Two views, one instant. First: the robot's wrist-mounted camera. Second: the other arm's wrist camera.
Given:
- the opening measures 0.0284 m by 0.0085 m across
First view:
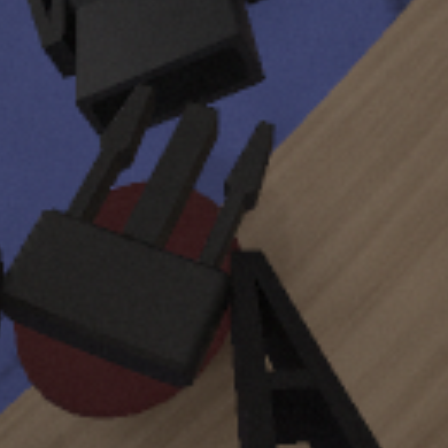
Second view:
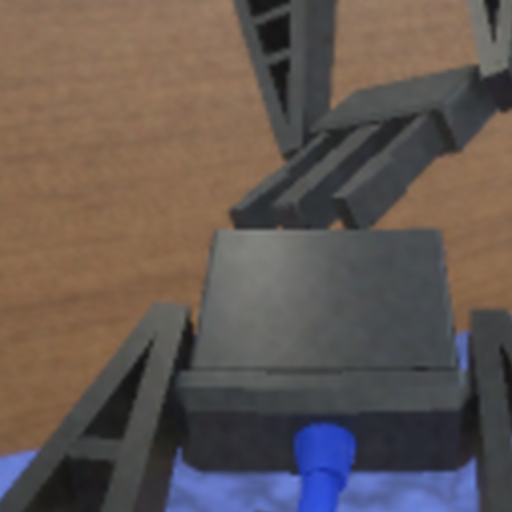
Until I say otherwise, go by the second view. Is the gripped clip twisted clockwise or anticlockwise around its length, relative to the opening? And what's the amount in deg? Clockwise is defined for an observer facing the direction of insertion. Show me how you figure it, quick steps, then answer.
Across its tip, its midline runs from [282, 204] to [300, 243]
Matched to the opening, that would run from [290, 205] to [292, 242]
So it's rolled about 26° clockwise
Final answer: clockwise, 26°
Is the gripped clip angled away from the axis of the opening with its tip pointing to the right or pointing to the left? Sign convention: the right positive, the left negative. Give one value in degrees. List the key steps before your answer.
Tip at [291, 224]
30 mm back along its center line: [387, 135]
If it were straight, that would be at [299, 124]
The difference has a component of 87.8 px to the right
At about 5.77 px/mm, that's 87.8 / 5.77 = 15.2 mm
Its rear end leans asin(15.2 / 30) = 30° that way, so its tip points to the left
Final answer: -30
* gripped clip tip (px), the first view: [205, 115]
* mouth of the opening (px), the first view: [170, 91]
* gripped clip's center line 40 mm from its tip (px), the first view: [102, 319]
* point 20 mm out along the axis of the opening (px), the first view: [180, 171]
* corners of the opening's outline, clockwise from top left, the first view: [87, 105], [234, 44], [252, 77], [109, 135]
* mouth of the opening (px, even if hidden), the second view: [328, 263]
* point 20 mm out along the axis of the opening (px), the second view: [330, 187]
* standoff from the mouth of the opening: 9.8 mm
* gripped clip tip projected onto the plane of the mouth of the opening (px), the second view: [288, 263]
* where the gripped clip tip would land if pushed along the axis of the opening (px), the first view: [199, 79]
